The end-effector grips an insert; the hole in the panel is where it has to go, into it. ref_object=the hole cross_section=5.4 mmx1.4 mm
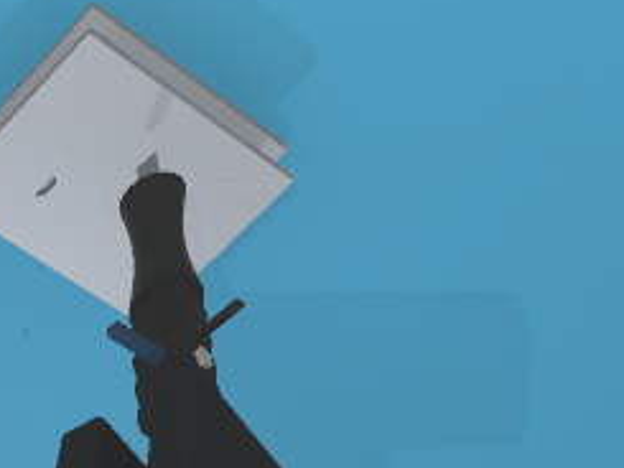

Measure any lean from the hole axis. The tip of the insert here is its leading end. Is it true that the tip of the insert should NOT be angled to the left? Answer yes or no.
yes
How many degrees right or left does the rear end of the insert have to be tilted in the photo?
6° left.
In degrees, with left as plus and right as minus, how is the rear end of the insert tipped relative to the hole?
-6°
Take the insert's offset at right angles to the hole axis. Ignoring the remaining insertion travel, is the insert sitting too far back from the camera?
No.
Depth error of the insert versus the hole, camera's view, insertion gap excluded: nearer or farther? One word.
nearer
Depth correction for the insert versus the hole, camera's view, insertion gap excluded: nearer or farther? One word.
farther
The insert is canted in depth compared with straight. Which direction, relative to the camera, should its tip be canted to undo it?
Away from the camera
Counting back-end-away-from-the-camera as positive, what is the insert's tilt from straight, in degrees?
4 degrees
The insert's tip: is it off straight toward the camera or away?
Toward, by 4°.
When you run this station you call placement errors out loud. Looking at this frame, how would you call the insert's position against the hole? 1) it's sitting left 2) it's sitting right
2
